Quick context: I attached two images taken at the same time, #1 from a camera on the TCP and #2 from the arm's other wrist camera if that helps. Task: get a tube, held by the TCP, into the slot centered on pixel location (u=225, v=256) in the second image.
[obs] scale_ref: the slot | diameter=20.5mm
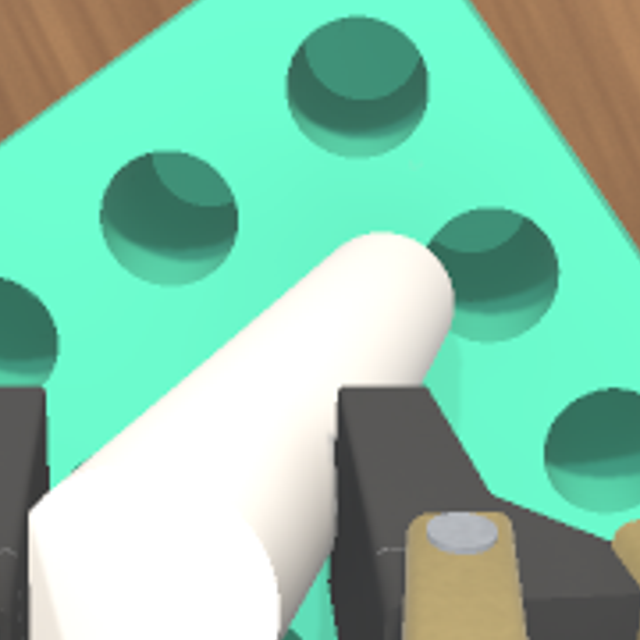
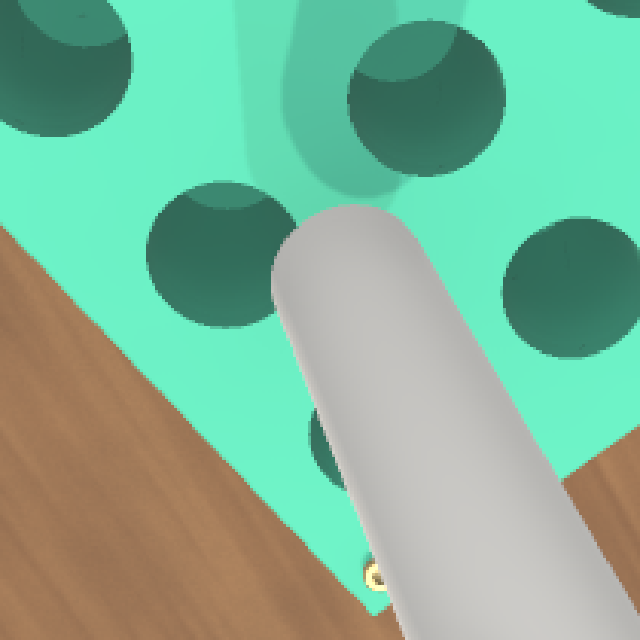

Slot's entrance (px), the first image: [489, 275]
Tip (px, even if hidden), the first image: [384, 302]
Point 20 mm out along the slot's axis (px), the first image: [498, 316]
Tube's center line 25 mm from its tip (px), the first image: [354, 338]
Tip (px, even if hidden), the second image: [347, 273]
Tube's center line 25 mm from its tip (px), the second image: [392, 366]
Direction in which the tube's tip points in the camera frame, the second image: [-0.27, -0.48, 0.83]
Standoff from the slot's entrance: 11.6 mm
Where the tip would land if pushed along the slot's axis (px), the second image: [341, 243]
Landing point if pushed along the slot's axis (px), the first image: [384, 279]
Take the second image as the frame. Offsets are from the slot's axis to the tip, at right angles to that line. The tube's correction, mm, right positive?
-15.4 mm
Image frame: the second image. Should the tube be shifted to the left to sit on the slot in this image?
Yes
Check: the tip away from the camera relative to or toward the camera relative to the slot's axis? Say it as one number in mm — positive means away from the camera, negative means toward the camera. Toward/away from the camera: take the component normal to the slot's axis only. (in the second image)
-0.6
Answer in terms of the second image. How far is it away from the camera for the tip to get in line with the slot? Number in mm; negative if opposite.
0.6
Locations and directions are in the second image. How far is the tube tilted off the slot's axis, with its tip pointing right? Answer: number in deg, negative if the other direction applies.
-8
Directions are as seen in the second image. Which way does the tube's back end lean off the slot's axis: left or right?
Right
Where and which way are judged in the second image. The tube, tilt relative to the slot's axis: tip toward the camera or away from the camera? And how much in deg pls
6° toward
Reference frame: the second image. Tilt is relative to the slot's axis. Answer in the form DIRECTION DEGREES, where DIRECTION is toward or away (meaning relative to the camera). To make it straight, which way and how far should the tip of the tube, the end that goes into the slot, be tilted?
away 6
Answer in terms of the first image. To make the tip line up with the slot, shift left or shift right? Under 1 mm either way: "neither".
Right
